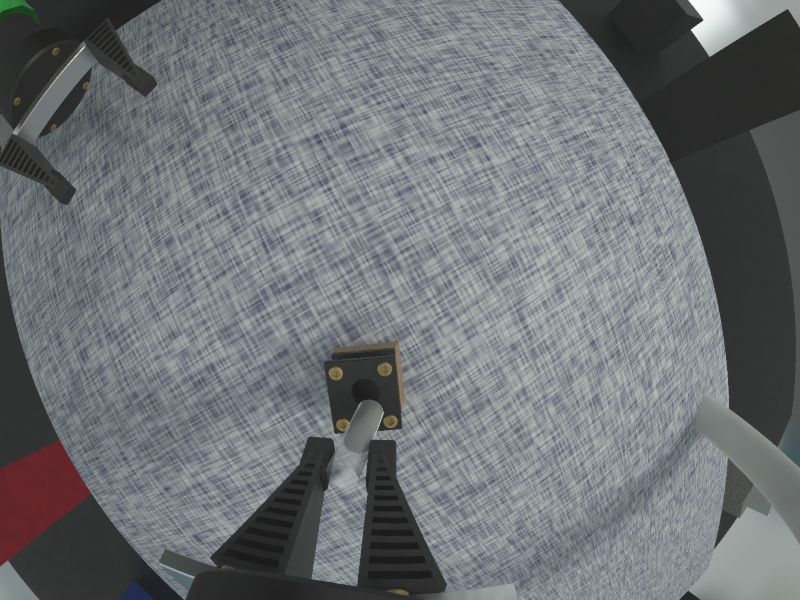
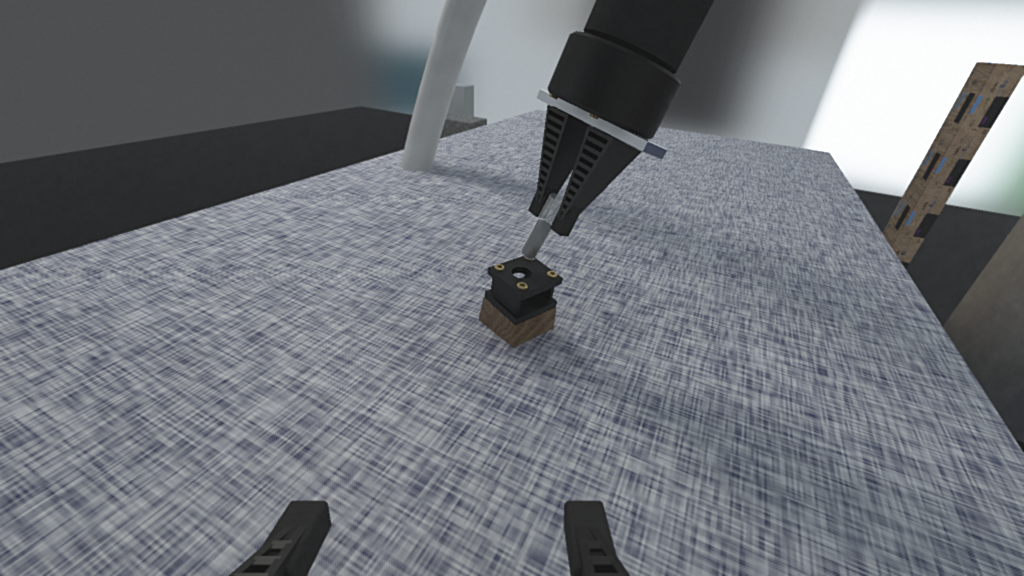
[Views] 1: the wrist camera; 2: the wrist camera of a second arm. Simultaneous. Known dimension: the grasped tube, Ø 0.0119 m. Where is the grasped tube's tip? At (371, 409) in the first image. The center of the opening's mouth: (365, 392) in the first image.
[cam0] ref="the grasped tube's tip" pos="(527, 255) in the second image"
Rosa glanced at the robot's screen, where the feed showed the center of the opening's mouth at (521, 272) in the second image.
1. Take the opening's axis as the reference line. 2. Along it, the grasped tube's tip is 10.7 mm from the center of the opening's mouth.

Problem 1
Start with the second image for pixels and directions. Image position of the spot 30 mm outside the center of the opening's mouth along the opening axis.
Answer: (528, 233)
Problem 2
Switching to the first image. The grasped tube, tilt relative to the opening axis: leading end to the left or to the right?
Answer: Right
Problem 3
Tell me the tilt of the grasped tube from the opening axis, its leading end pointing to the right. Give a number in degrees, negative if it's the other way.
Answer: 7
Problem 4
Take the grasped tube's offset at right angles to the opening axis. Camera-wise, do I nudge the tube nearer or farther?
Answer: nearer
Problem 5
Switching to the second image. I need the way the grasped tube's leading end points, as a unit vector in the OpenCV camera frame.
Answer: [-0.41, 0.72, 0.56]
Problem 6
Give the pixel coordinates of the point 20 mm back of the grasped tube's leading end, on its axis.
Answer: (540, 231)
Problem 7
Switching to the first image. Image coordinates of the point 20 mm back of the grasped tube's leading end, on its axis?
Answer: (359, 435)
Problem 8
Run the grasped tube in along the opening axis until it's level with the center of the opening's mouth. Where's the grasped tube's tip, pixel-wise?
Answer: (372, 402)
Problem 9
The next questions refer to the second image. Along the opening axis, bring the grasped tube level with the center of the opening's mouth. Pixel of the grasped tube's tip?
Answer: (525, 268)
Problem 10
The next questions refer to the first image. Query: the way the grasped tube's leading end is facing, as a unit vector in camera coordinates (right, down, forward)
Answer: [0.16, -0.21, 0.97]
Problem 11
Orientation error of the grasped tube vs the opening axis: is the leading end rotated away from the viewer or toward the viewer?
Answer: Toward
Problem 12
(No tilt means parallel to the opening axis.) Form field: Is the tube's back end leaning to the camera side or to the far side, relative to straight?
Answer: The back end leans 15° to the far side.
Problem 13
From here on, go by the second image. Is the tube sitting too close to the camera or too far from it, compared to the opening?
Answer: Too far
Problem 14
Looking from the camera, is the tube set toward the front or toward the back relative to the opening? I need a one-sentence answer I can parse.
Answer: It is set toward the back.
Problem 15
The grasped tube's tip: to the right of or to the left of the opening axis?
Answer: Right
